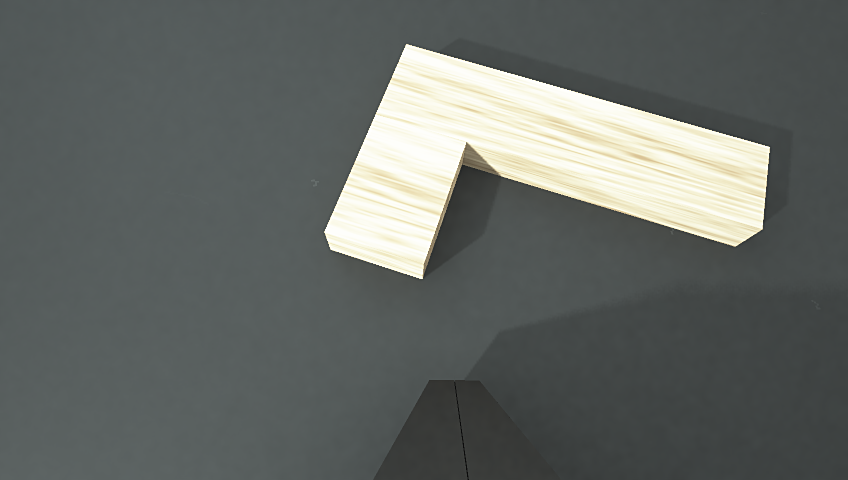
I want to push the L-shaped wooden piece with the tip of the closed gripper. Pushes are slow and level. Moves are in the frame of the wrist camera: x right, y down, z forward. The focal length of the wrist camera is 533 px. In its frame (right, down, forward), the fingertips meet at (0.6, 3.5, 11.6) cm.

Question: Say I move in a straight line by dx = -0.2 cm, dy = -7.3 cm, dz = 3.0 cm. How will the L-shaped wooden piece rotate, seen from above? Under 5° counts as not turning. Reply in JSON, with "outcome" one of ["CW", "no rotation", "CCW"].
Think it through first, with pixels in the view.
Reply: The push goes from (452, 400) to (437, 99).
In the view, it goes mostly up.
The center of mass is at (524, 156).
The push's line passes left of the center of mass.
Pushing up, left of the center of mass, turns it clockwise.
Answer: {"outcome": "CW"}

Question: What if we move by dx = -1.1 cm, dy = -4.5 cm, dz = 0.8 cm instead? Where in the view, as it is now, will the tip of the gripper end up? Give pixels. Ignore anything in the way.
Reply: (401, 197)
